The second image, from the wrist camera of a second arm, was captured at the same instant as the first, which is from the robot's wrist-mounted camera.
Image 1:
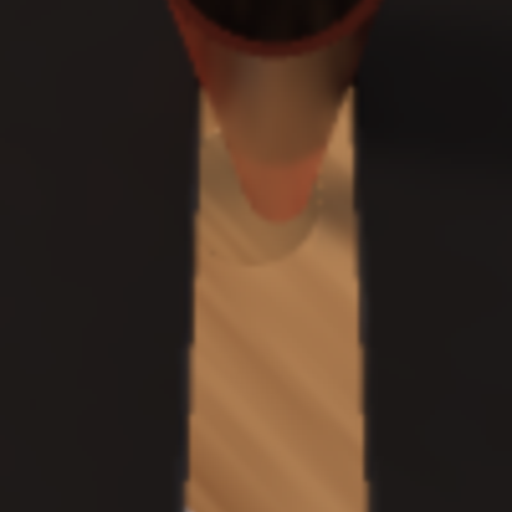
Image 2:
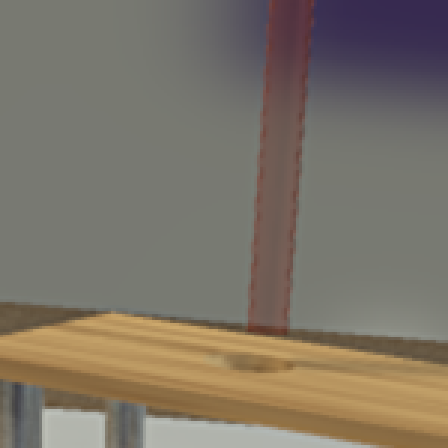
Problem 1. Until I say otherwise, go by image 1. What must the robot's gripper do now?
It's lined up and straight, so slide it straight in.
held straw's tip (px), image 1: [277, 189]
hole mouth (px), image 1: [250, 192]
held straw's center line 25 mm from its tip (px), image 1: [277, 172]
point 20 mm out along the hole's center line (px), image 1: [246, 179]
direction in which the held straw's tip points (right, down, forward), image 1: [0.00, 0.24, 0.97]
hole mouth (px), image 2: [249, 362]
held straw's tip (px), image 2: [267, 331]
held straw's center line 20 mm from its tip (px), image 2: [280, 146]
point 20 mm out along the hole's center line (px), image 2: [261, 179]
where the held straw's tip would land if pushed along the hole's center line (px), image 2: [264, 362]
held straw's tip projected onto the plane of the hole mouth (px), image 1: [277, 192]
